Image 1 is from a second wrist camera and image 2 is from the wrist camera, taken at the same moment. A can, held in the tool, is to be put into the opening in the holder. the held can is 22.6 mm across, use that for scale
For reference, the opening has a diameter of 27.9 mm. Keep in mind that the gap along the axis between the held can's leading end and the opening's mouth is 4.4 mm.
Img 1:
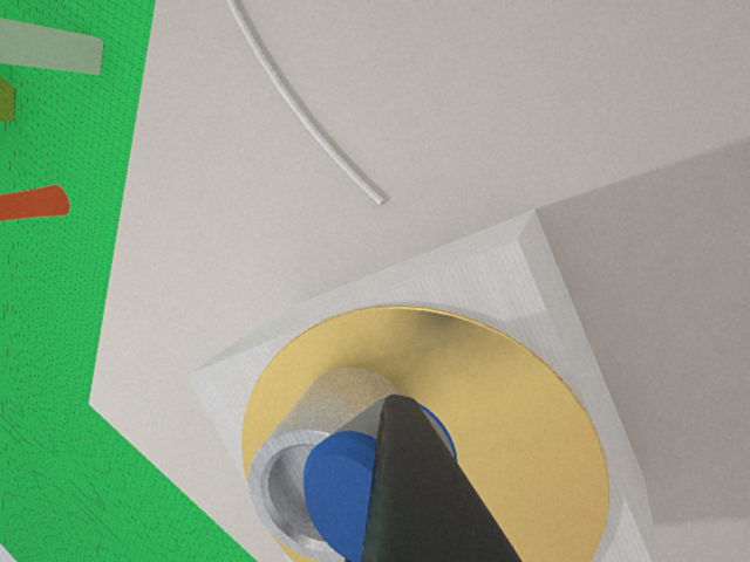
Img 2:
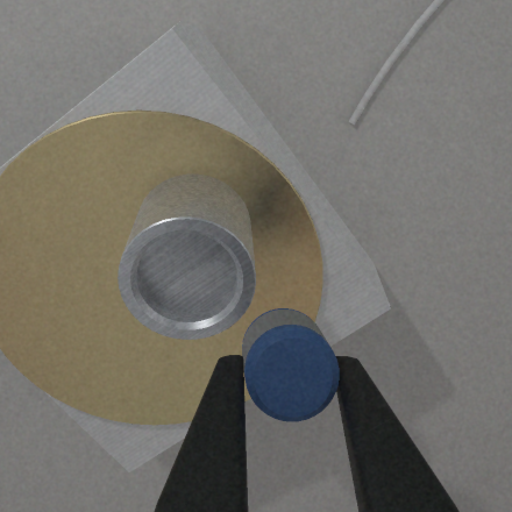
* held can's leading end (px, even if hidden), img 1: [409, 445]
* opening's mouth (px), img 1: [317, 499]
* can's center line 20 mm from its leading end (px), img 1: [357, 499]
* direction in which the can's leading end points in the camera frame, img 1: [0.51, -0.12, 0.85]
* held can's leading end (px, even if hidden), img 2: [282, 347]
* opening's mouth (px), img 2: [186, 281]
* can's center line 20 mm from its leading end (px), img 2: [291, 373]
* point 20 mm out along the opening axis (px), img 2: [181, 323]
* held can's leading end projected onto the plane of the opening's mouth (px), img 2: [281, 337]
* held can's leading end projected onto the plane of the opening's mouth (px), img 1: [412, 433]
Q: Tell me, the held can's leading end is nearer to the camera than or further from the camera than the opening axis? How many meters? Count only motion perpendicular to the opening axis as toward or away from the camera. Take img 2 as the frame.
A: further, 0.019 m
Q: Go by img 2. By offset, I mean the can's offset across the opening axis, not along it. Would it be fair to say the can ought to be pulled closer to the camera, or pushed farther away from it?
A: pulled
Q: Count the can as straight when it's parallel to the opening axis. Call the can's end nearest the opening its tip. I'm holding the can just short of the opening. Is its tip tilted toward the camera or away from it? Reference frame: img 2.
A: Away from the camera.
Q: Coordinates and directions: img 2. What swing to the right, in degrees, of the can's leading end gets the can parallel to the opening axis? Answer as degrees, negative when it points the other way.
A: 1
